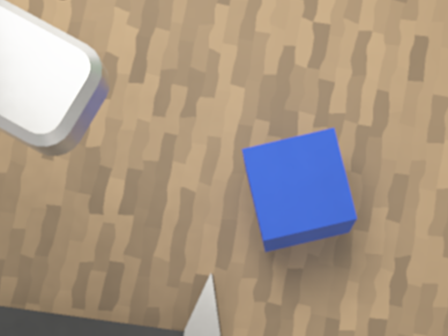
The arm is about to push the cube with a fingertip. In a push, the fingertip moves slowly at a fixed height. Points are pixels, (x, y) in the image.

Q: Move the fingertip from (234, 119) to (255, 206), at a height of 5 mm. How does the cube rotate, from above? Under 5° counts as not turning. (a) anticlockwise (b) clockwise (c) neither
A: a
